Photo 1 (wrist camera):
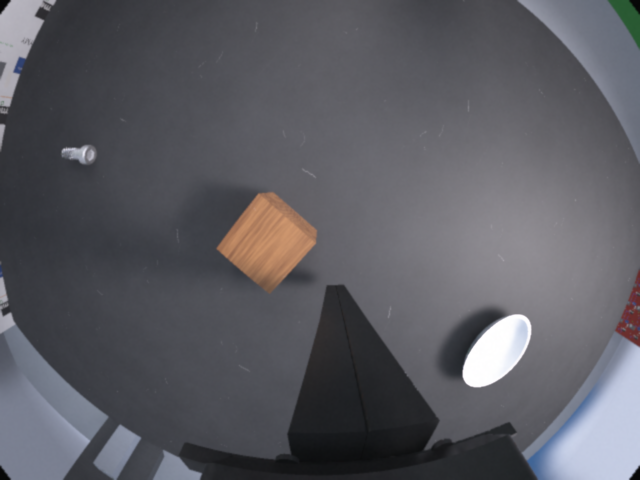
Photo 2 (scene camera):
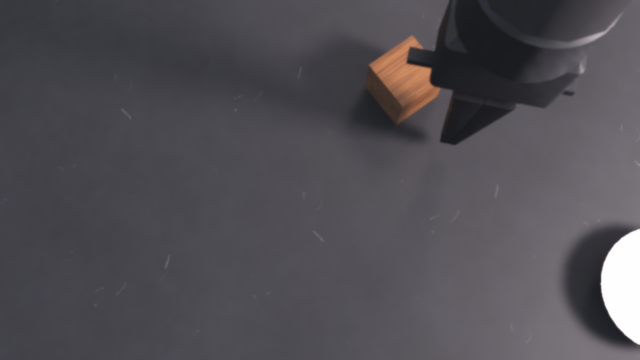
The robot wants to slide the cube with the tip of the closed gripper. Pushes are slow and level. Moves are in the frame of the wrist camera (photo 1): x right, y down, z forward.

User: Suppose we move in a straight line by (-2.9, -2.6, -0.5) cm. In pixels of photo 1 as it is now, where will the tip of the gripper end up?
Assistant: (290, 252)

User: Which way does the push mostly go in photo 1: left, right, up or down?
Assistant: left

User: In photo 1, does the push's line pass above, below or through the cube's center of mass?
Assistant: Through it

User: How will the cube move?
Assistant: It slides along with almost no turn.

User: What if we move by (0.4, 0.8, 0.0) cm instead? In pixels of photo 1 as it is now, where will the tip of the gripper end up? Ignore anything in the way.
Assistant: (341, 301)

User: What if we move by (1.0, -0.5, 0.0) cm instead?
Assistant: (349, 281)

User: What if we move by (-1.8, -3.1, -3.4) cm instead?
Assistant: (305, 244)

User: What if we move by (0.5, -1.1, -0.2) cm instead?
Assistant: (343, 273)

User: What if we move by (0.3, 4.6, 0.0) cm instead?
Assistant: (338, 350)
